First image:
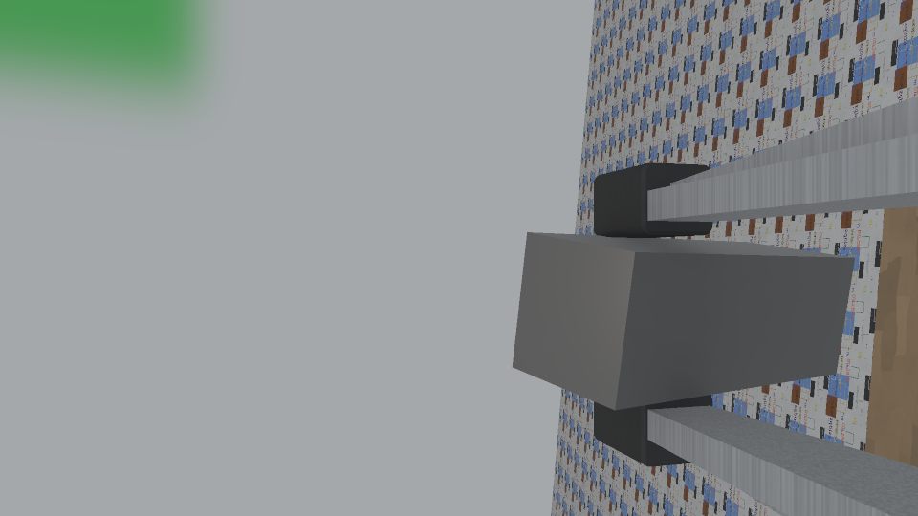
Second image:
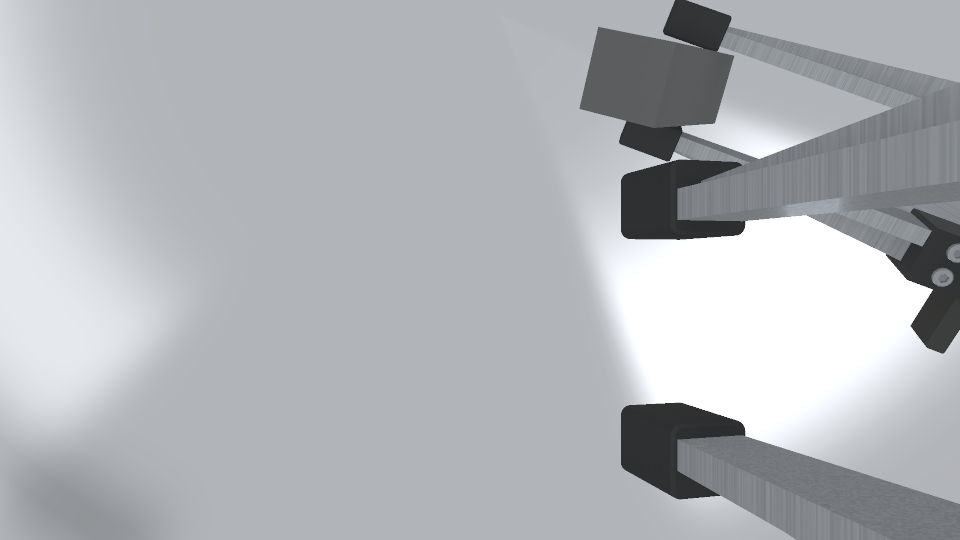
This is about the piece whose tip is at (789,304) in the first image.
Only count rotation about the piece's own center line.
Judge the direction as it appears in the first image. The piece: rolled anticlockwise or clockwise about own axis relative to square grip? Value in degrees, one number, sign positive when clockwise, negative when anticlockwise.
9
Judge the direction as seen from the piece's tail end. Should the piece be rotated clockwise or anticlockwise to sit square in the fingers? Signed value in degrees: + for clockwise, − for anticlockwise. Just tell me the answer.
-9
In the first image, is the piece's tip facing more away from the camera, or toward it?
Away
